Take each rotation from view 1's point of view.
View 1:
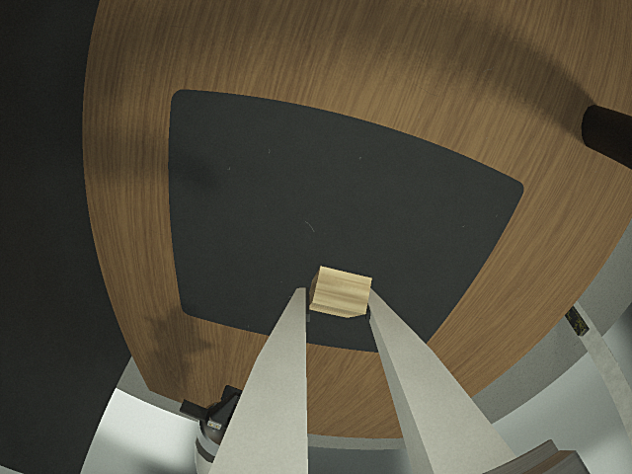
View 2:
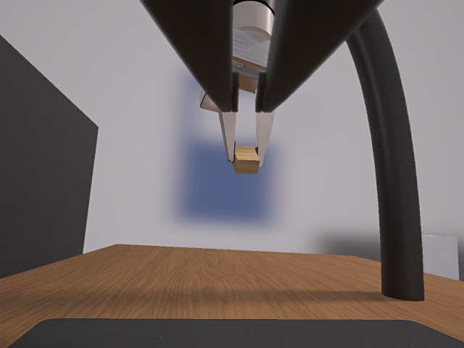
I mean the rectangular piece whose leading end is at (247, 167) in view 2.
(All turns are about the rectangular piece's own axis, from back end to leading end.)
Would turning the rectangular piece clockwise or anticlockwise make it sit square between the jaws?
Anticlockwise

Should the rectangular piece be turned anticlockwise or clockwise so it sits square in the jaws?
Anticlockwise
